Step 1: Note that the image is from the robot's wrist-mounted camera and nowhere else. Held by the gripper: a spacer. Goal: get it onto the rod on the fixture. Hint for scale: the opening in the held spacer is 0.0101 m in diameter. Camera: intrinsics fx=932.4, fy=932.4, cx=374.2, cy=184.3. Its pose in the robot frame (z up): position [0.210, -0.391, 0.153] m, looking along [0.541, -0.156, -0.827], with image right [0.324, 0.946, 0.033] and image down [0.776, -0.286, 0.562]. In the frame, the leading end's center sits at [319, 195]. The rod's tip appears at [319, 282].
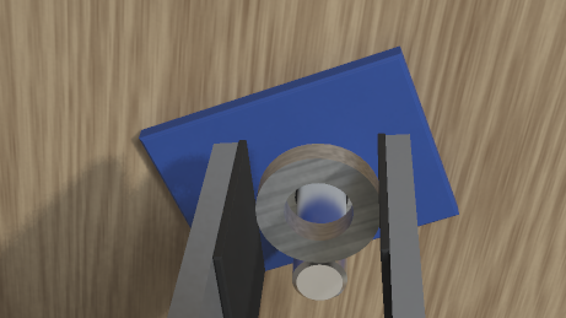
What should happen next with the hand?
Move the spacer 21.6 mm away from the viewer. Then guide it straight on.
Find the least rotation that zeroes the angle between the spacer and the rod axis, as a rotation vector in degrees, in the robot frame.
[-1, 2, 0]
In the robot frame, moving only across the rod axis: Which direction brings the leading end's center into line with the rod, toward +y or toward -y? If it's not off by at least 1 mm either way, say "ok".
-y
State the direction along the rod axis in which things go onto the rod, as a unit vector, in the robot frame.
[0.00, 0.00, -1.00]
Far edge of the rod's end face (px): [319, 300]
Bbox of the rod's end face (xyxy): [296, 264, 342, 300]
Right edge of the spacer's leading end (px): [381, 198]
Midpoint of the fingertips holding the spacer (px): [318, 204]
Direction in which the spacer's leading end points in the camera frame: [-0.01, -0.54, 0.84]
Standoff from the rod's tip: 5.6 mm
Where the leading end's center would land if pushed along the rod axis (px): [320, 174]
